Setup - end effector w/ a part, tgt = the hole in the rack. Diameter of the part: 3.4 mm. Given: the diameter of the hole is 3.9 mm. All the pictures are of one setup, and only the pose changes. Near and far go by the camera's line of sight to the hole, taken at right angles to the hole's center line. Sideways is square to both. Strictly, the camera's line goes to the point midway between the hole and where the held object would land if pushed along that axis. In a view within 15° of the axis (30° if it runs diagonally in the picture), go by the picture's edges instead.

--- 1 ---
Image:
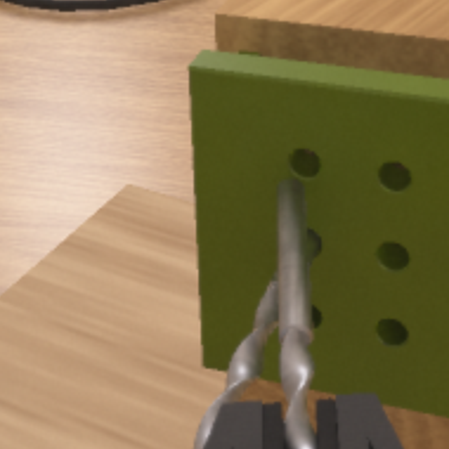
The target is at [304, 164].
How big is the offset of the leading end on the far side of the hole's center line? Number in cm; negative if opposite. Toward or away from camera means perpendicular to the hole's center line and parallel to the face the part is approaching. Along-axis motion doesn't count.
0.4
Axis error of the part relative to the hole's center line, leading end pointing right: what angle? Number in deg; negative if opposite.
-20

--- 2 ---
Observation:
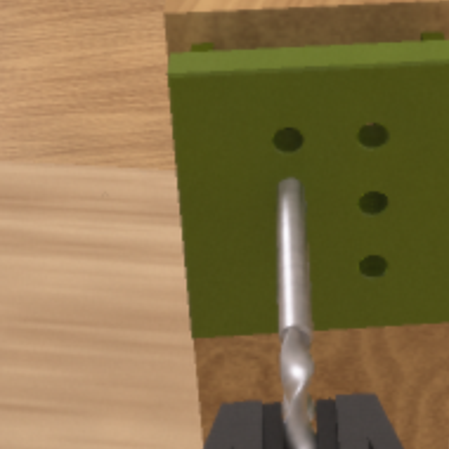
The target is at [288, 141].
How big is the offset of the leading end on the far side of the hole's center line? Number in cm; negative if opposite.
0.0
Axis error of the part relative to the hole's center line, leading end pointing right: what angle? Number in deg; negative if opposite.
0
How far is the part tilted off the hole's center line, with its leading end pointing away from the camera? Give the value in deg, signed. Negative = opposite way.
0

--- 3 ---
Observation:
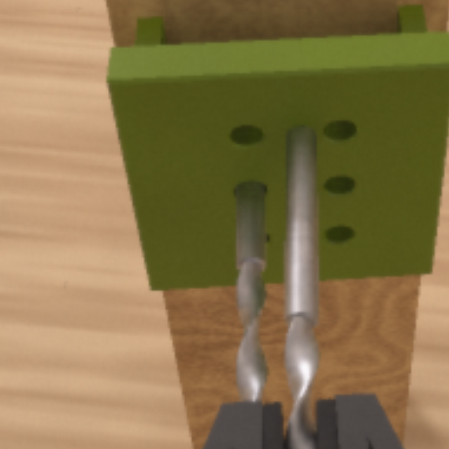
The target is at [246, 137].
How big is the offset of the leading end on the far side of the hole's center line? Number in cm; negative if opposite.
-0.1
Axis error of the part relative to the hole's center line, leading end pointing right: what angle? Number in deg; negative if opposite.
2
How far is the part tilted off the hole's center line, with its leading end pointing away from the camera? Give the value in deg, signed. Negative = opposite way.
0

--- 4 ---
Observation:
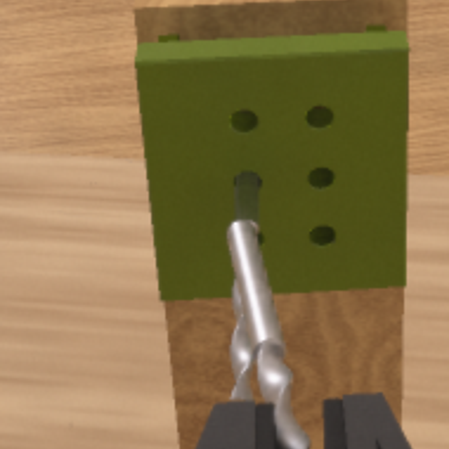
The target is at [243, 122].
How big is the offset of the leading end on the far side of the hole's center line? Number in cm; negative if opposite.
-0.2
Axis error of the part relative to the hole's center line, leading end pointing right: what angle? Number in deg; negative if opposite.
-8
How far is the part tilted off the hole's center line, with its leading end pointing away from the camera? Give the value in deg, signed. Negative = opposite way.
11

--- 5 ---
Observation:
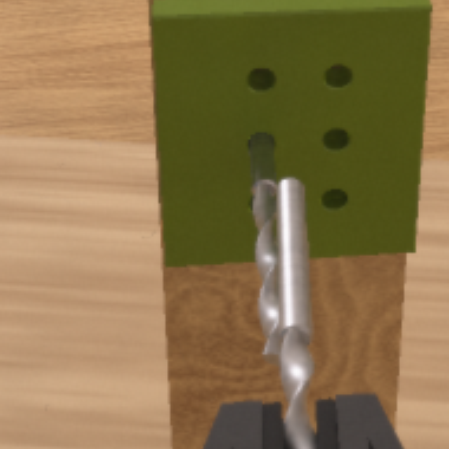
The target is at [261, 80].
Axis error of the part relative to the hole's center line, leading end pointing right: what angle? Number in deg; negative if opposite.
2
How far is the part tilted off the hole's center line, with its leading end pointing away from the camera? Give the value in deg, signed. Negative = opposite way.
0

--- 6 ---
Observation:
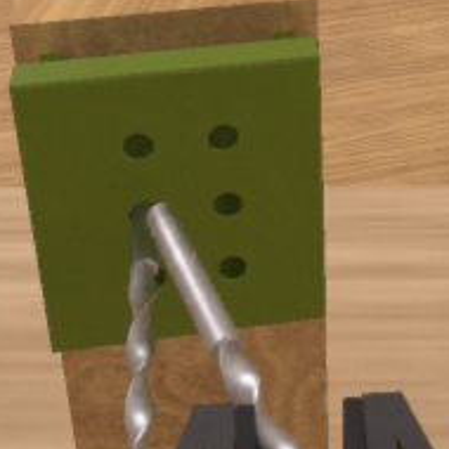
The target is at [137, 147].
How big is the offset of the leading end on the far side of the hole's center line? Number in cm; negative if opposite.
0.0
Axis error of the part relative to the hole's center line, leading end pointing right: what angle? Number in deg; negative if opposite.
-18
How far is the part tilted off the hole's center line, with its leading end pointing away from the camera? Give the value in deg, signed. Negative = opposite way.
3

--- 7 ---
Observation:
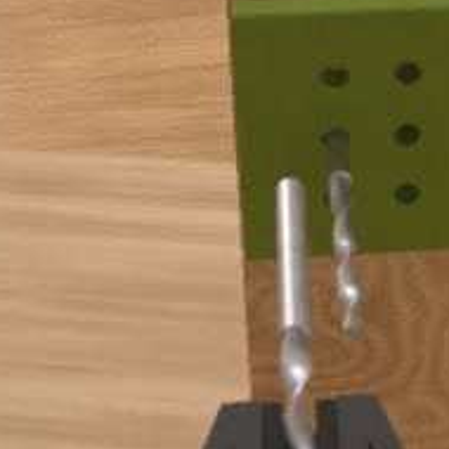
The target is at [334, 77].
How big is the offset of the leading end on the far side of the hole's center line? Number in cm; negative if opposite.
-0.3
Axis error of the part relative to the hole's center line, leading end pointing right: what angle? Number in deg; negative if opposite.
0
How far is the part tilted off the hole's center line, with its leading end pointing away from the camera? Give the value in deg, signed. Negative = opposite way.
-2

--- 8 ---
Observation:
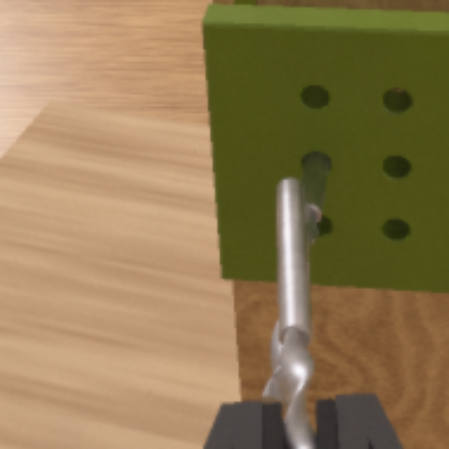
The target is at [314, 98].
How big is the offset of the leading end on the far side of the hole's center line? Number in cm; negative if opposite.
0.2
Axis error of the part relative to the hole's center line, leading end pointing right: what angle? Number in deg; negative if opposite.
-9
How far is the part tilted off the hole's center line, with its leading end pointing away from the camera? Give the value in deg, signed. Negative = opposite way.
2
